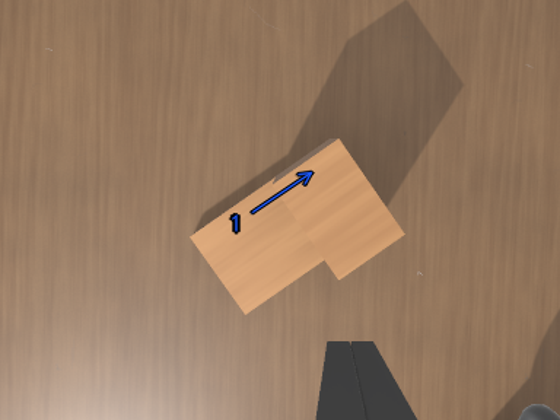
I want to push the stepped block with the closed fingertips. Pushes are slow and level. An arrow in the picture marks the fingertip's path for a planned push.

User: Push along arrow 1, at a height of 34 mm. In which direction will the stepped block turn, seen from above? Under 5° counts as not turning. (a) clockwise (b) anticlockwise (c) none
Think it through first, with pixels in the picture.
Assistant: The push goes from (252, 212) to (311, 172).
In the picture, it goes mostly right.
The center of mass is at (316, 211).
The push's line passes above the center of mass.
Pushing right, above the center of mass, turns it clockwise.
Answer: a
